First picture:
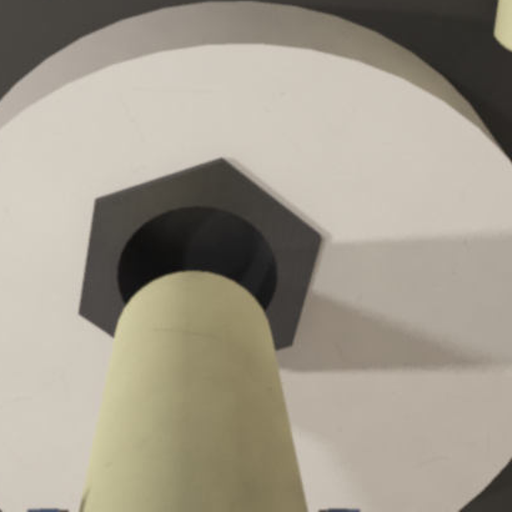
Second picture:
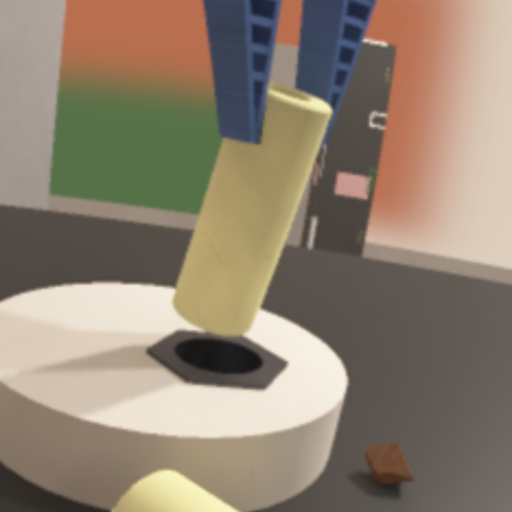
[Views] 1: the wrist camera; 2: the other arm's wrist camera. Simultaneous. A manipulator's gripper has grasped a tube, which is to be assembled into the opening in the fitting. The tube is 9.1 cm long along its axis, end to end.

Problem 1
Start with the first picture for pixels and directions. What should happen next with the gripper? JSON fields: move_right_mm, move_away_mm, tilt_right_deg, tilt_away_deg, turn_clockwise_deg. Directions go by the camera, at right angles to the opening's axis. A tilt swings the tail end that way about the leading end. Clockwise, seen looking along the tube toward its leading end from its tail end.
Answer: {"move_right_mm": 0.9, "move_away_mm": -7.5, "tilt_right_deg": 0, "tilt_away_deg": 13, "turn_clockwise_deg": 0}
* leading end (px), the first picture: (193, 346)
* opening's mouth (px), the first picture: (197, 277)
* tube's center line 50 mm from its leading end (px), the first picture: (193, 469)
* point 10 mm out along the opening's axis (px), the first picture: (197, 302)
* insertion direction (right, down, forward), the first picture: [0.00, -0.47, 0.88]
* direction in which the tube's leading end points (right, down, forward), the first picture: [0.00, -0.26, 0.97]
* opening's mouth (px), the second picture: (218, 355)
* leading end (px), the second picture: (212, 312)
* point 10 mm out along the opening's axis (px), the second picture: (222, 331)
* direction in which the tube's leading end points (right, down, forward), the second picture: [-0.24, 0.83, 0.50]
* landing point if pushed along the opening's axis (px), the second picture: (206, 348)
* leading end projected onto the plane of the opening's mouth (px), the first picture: (193, 305)
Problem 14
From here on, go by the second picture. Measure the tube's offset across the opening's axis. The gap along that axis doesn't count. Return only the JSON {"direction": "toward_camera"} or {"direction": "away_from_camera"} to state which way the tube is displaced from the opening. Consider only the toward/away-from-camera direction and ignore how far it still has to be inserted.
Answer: {"direction": "away_from_camera"}
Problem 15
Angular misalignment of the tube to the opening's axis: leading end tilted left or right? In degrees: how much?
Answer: left, 9.8°
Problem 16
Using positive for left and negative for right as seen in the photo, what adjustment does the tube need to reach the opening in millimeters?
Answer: -5.2 mm
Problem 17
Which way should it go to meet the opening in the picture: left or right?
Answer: Right
